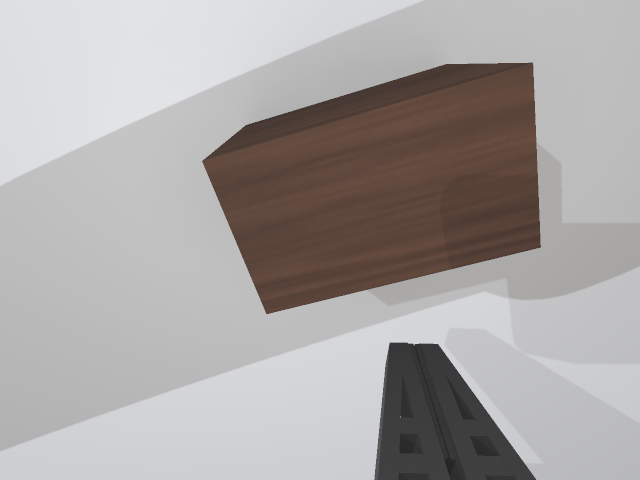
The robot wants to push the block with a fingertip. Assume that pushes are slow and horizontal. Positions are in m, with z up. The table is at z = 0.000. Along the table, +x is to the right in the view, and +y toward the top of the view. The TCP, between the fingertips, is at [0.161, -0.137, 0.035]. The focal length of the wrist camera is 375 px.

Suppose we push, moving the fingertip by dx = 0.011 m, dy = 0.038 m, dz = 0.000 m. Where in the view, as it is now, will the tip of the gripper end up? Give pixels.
[481, 211]

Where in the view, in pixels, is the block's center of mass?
[366, 175]

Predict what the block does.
It slides, and turns counterclockwise by about 20° (seen from above).

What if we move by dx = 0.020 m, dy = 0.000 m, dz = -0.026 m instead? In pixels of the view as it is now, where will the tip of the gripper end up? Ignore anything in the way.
[454, 295]

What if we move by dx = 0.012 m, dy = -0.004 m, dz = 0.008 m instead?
[466, 391]

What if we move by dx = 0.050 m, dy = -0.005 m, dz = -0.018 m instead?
[565, 323]
